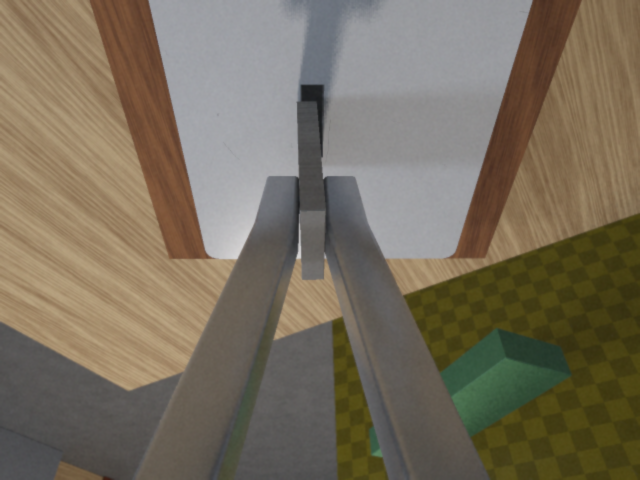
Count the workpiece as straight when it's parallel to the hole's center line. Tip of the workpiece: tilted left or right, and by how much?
Left by 2°
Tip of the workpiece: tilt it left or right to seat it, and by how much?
Right by 2°
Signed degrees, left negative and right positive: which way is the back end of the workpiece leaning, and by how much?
+2°
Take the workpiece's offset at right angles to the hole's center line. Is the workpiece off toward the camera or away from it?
away
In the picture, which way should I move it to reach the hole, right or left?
right
